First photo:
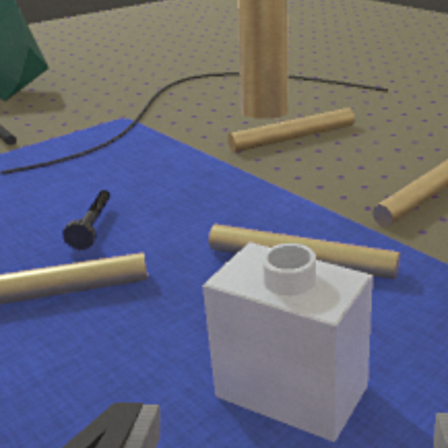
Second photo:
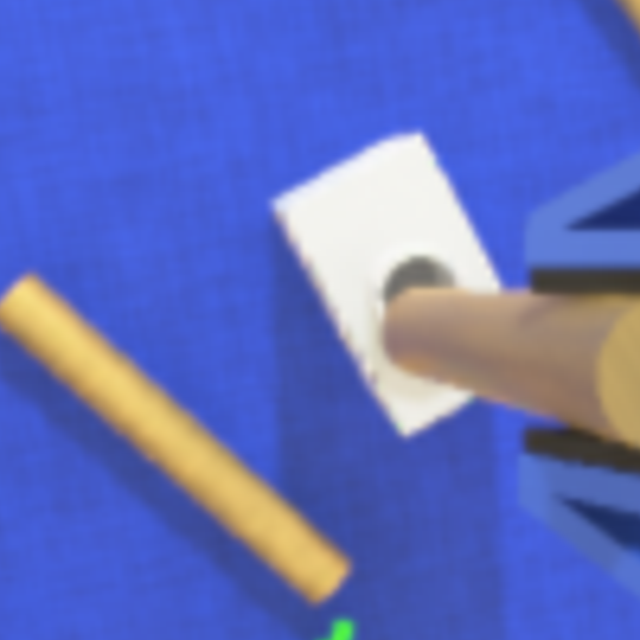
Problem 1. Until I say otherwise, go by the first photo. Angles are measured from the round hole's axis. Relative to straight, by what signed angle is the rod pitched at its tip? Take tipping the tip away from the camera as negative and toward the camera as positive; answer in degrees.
+6°
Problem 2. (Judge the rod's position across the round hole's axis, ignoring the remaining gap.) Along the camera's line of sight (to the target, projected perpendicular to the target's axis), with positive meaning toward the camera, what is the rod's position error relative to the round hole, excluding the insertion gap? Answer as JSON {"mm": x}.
{"mm": 4.1}
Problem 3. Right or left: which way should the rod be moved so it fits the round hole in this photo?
right
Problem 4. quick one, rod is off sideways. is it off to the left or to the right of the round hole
to the left
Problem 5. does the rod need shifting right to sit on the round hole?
yes
